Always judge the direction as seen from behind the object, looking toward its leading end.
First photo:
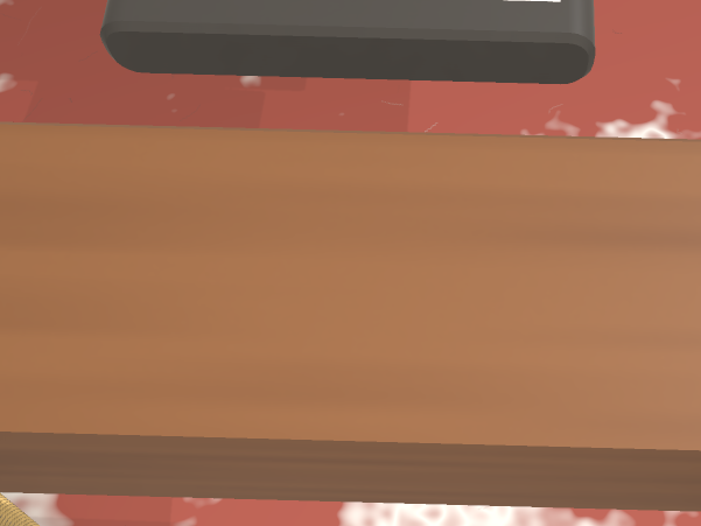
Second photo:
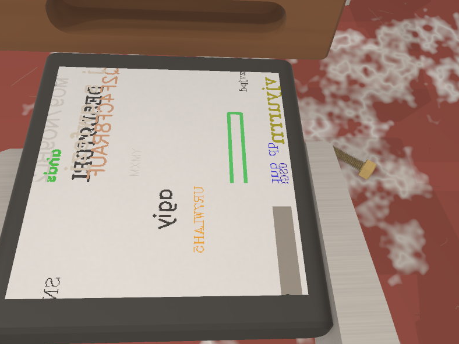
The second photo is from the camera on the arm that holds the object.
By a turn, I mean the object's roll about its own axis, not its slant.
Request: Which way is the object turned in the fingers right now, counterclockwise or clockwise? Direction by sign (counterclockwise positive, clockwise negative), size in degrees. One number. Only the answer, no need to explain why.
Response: -4
